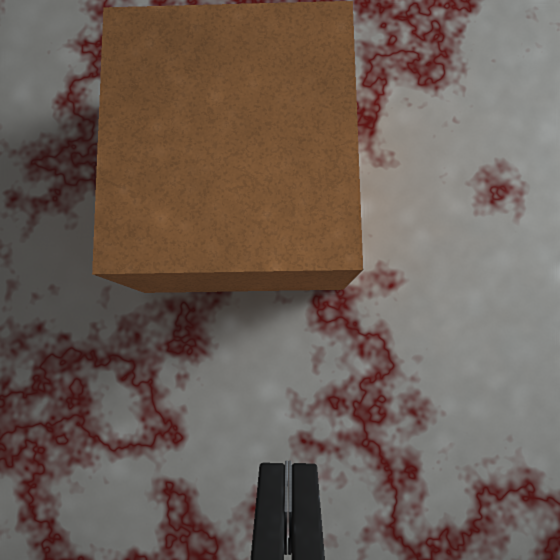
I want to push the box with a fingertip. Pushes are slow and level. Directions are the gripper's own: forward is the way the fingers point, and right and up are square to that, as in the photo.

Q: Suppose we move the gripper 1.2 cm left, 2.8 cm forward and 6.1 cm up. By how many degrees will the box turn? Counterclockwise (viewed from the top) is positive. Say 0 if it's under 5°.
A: 0
